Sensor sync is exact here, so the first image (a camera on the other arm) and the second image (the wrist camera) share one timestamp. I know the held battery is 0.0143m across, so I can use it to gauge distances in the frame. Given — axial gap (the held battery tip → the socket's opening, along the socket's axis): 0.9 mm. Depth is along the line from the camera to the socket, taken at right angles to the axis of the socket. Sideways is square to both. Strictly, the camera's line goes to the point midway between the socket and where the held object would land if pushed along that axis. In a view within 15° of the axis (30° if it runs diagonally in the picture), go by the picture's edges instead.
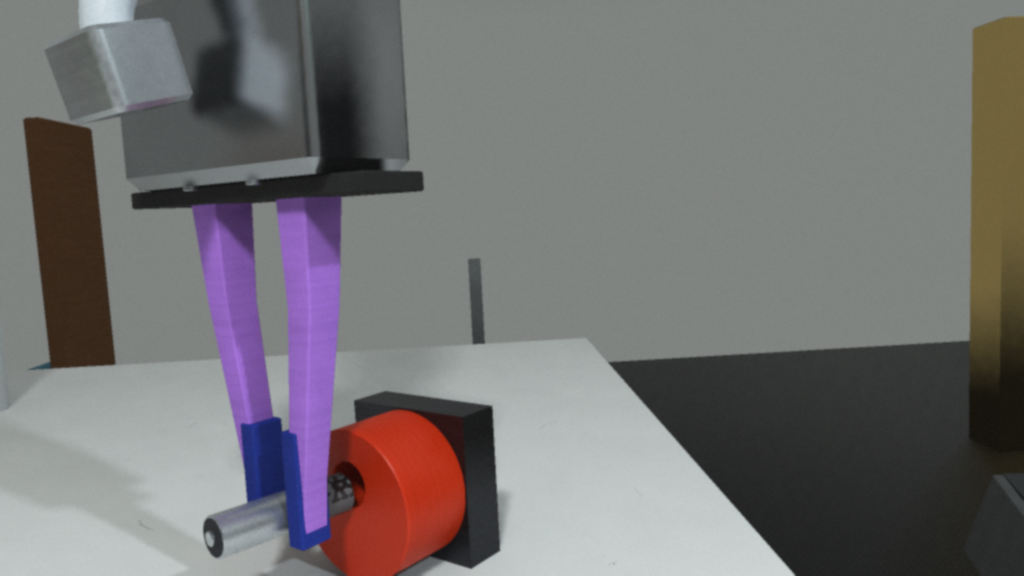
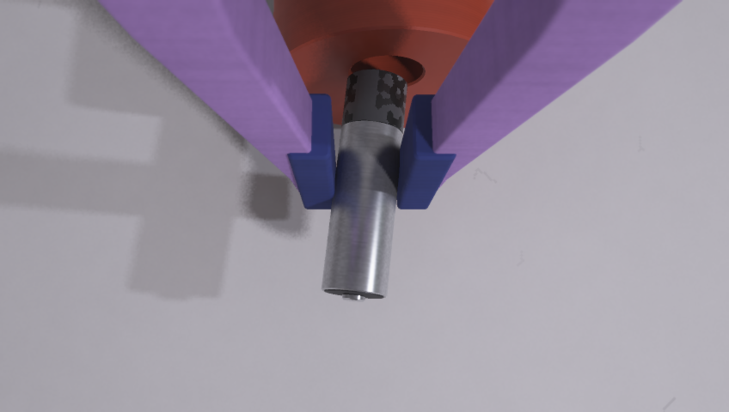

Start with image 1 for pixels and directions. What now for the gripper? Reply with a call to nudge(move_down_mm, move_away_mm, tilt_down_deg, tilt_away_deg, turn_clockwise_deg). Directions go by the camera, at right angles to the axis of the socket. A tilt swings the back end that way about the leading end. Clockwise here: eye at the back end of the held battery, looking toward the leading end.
nudge(-1.7, -3.0, 3, -6, 0)
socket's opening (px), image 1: (348,484)
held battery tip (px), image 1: (343,491)
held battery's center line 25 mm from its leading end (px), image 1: (282,513)
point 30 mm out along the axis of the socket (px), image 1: (280,512)
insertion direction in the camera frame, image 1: [0.59, -0.11, 0.80]
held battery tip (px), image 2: (377,82)
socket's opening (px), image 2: (386,73)
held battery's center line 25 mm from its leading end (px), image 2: (366,183)
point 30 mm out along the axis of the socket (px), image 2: (388,199)
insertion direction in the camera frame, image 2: [-0.01, -0.97, 0.24]
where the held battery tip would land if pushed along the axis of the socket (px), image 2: (377,78)
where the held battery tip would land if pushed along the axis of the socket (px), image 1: (345,491)
